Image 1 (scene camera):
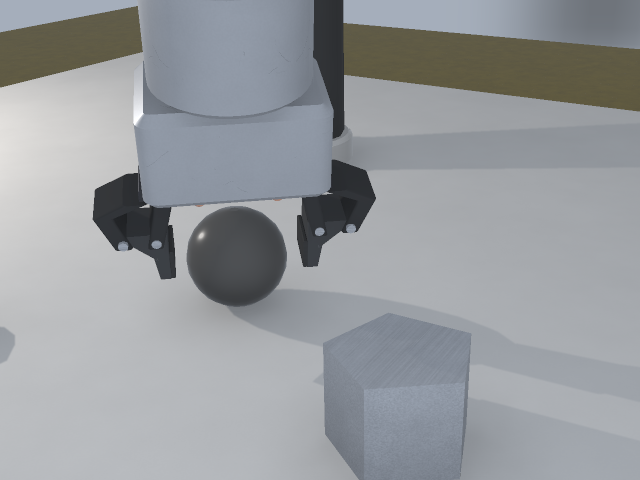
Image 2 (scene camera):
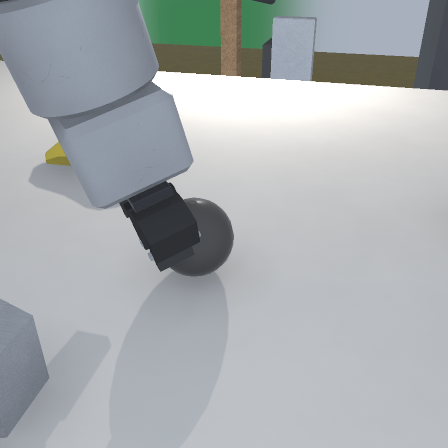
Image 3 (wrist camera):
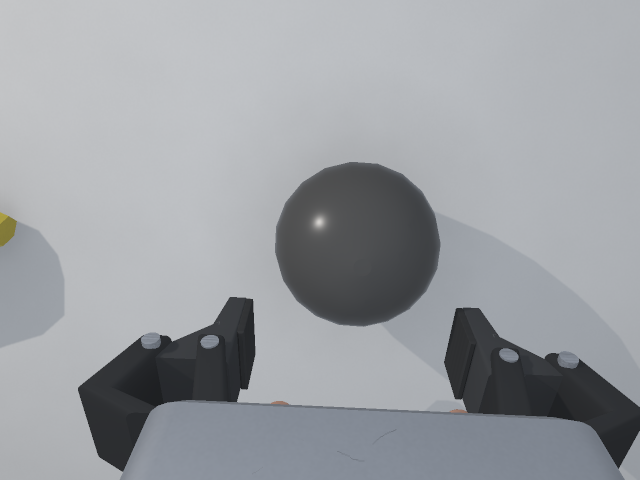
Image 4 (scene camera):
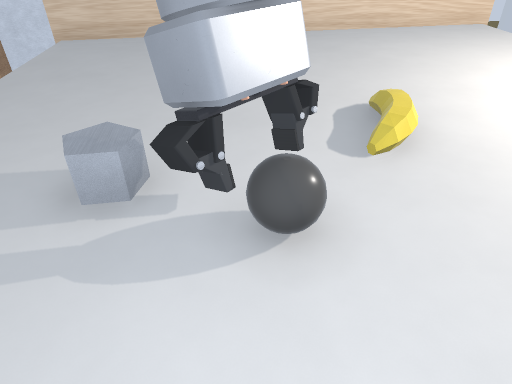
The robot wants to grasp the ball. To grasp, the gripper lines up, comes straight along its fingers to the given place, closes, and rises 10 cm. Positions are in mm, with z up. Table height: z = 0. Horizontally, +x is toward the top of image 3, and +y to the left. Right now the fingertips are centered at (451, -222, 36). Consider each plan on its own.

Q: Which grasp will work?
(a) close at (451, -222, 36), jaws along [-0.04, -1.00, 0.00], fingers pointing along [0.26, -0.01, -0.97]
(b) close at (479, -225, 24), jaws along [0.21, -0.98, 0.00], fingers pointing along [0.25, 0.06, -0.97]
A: (b)

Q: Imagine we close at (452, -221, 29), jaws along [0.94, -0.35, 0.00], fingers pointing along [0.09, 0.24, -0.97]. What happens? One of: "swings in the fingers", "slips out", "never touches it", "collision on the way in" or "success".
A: collision on the way in

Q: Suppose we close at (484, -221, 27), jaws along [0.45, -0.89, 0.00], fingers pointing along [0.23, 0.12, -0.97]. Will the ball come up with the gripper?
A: Yes

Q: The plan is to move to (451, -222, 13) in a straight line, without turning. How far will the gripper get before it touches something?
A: All the way

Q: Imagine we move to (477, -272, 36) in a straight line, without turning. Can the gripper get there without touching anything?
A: No
